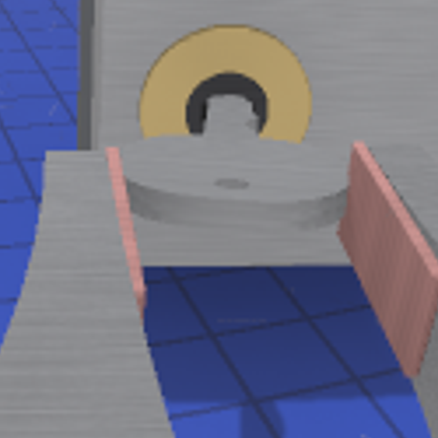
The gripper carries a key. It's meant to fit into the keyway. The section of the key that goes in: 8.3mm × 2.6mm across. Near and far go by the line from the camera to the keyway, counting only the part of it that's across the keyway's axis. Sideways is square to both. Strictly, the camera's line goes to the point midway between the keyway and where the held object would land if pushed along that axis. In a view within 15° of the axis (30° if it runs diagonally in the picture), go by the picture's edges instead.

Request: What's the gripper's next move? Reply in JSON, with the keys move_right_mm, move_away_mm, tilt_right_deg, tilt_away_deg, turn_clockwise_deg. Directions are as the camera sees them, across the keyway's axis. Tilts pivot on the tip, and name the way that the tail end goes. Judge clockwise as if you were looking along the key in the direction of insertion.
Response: {"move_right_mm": -1.7, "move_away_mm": 2.5, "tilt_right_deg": 5, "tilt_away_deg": 13, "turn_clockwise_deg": 0}
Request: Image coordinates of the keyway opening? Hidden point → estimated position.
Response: [227, 112]
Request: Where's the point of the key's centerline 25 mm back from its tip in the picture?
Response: [233, 140]
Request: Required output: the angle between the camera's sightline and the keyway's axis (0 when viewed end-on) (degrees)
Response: 25.0
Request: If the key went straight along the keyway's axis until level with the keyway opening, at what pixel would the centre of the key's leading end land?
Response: [231, 95]
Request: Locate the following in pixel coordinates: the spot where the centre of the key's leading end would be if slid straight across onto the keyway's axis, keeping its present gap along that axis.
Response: [230, 119]
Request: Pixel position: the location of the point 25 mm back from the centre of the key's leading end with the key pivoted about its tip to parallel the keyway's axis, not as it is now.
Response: [261, 172]
